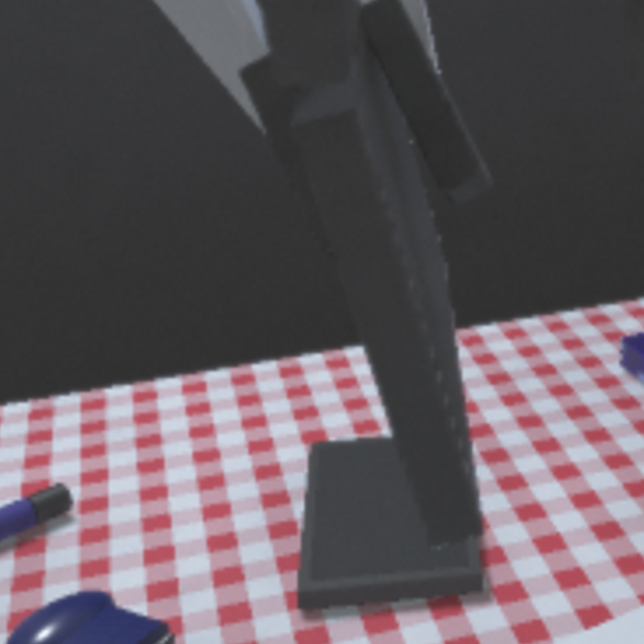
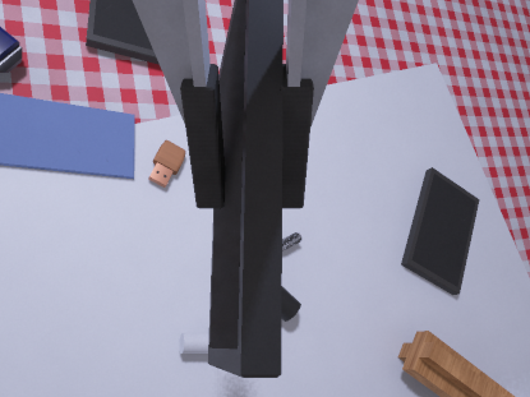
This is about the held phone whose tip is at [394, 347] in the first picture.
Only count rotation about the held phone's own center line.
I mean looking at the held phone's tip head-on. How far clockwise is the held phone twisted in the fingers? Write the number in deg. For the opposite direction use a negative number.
+12
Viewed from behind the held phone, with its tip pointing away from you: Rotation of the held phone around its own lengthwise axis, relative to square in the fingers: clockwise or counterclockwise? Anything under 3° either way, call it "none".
counterclockwise
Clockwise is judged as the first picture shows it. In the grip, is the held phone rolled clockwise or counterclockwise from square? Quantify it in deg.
12° clockwise
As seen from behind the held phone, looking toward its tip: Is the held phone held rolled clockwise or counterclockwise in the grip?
counterclockwise
